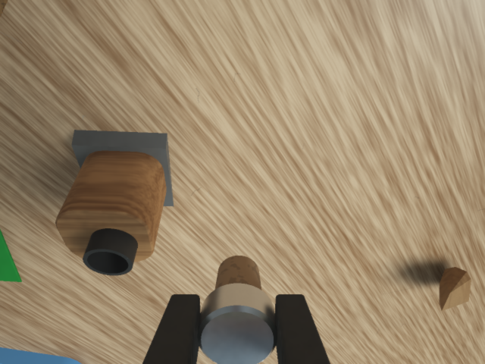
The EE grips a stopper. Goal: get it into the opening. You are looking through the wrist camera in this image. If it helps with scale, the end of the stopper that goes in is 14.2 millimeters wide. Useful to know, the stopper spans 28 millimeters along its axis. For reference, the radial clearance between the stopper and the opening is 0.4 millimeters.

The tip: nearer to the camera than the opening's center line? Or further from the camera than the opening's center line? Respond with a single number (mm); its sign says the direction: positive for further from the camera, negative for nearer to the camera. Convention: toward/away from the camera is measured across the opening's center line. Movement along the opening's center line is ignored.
-25.5

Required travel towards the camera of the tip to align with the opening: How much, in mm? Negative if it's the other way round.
-25.5

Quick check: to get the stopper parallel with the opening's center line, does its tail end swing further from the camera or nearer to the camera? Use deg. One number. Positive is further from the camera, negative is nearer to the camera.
24

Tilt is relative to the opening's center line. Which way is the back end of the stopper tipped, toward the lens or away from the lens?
Toward the lens

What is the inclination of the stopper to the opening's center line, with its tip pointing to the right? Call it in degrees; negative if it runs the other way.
6
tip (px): [238, 273]
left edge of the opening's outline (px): [87, 260]
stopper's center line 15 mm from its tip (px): [238, 305]
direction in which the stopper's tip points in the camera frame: [0.00, -0.35, 0.94]
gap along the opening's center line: 12.9 mm
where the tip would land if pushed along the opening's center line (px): [238, 240]
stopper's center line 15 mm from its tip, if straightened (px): [238, 319]
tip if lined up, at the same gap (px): [97, 295]
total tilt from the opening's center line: 24 degrees
